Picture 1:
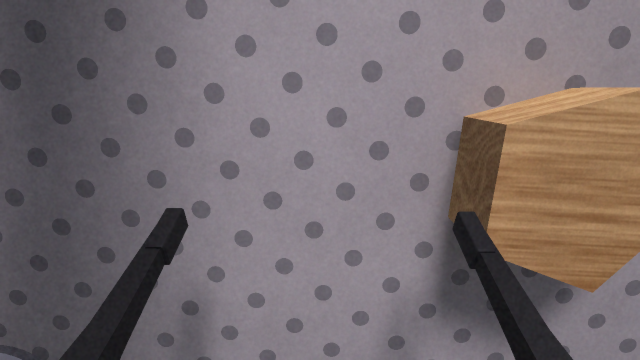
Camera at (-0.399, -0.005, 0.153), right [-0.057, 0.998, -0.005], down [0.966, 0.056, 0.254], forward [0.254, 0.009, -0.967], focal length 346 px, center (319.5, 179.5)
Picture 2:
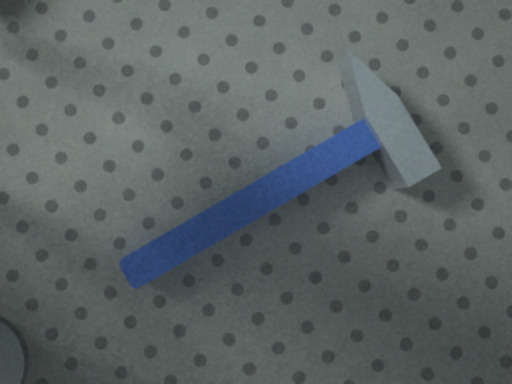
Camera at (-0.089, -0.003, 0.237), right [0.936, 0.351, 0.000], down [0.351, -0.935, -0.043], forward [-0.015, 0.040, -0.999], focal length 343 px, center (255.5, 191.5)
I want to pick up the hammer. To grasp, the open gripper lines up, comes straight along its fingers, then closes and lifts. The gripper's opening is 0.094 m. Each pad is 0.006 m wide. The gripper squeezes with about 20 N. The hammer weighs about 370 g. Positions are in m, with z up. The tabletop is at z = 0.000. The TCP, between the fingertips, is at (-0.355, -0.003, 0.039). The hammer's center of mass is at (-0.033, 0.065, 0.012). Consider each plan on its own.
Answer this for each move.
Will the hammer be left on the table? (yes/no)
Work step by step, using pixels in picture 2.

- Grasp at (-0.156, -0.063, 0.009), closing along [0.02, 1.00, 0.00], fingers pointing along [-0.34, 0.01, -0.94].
Open fingertips: (100, 322) and (155, 189)
Their height above the table: 0.009 m
Way in: clear.
The fingers overlap it by 0.010 m from their tips.
They meet a corner or a slope.
That's too steep for friction to hold.
Answer: yes

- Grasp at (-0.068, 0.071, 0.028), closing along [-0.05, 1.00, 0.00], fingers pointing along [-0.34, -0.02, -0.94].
Open fingertips: (305, 177) and (351, 34)
Their height above the table: 0.028 m
Way in: clear.
Between the pads: nothing. They close 0.007 m to the side of it.
Answer: yes
